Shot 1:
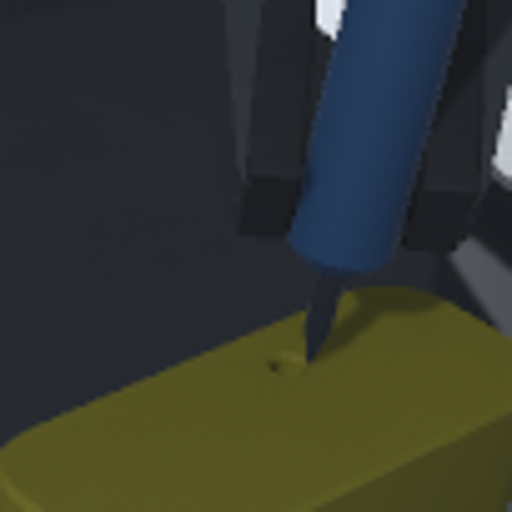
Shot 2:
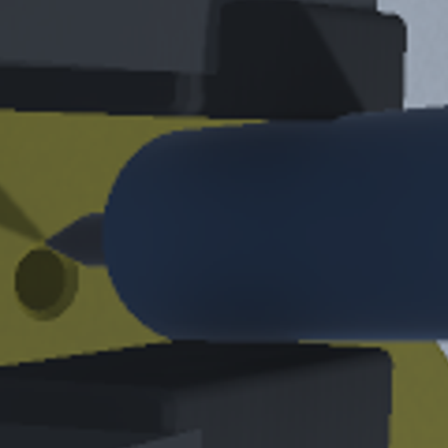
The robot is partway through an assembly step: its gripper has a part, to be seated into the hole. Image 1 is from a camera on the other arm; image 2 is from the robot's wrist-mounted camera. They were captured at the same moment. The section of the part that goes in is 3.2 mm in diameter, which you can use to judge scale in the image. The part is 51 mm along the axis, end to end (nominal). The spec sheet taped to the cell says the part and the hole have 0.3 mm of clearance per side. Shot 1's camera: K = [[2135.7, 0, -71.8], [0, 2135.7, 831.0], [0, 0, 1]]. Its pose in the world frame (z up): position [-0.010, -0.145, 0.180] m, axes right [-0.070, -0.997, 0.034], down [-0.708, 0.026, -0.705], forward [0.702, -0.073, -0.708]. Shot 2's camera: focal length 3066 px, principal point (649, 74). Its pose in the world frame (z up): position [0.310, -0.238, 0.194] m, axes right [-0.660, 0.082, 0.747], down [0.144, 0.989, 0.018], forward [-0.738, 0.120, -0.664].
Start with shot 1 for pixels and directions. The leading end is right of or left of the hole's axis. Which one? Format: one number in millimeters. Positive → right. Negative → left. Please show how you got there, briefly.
Leading end at (308, 364), hole at (288, 364)
Gap along the axis ≈ 0.2 mm
Pushed straight in, it lands at (307, 365)
Its miss has a component of 19.5 px right
Scale that way ≈ 8.69 px/mm
Offset = 19.5 / 8.69 = 2.2 mm
So: 2.2
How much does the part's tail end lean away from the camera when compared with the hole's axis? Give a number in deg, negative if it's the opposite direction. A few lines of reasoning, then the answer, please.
If it were straight, the part would be seen about 58° from end-on
It's seen about 64° from end-on
Its tail end leans 64 - 58 = 6° away from the camera, so its leading end points towards the camera
So: 6
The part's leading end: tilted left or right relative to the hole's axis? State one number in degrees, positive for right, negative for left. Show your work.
Leading end at (308, 364)
30 mm back along its center line: (374, 113)
If it were straight, that would be at (353, 121)
The difference has a component of 20.3 px right
At about 9.49 px/mm, that's 20.3 / 9.49 = 2.1 mm
Its tail end leans asin(2.1 / 30) = 4° that way, so its leading end points left
So: -4
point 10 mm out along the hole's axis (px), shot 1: (301, 288)
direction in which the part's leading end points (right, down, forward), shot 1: [-0.12, 0.75, 0.65]
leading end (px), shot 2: (48, 242)
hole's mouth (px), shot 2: (46, 280)
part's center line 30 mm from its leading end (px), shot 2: (357, 227)
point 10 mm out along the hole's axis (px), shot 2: (152, 290)
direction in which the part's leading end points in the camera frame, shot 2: [-0.69, 0.07, 0.72]
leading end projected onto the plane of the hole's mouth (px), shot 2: (46, 242)
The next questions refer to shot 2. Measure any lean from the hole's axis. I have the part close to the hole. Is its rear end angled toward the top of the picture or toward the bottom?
Top
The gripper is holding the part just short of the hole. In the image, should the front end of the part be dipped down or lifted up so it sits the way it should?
up
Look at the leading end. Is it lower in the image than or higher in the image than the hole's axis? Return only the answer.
higher
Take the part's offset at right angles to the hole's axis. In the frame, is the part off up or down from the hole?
up
